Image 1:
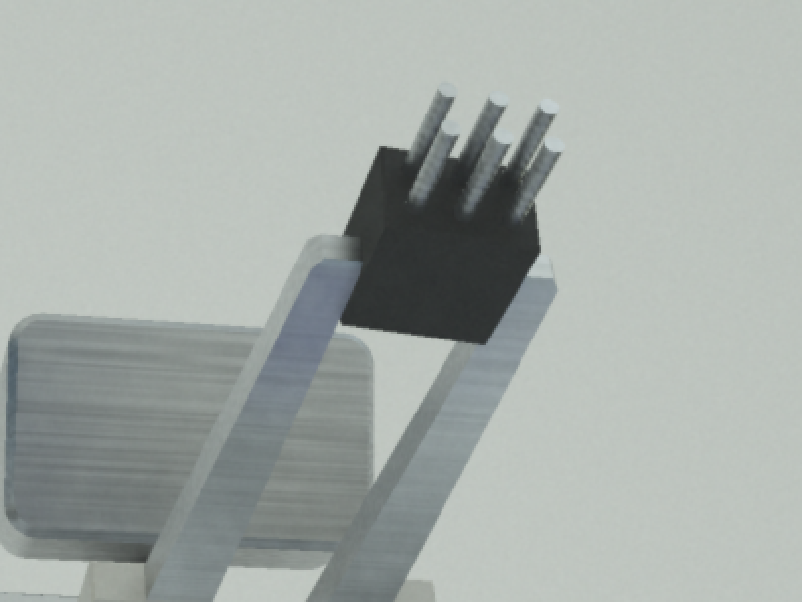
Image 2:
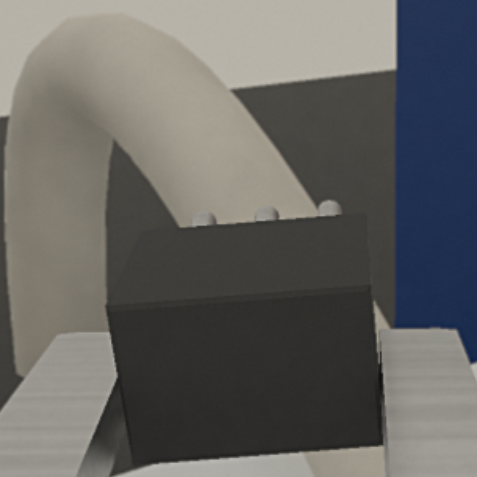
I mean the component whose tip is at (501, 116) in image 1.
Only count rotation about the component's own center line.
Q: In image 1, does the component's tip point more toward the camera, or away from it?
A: Toward

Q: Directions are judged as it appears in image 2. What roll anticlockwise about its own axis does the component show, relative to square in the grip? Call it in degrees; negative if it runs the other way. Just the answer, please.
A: 4

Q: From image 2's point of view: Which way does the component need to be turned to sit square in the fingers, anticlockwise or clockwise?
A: Clockwise

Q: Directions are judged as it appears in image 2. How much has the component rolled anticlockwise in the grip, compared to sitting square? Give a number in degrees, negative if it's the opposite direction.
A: 4

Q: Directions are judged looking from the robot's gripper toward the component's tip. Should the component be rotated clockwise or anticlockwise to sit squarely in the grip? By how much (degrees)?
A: Clockwise, 4°
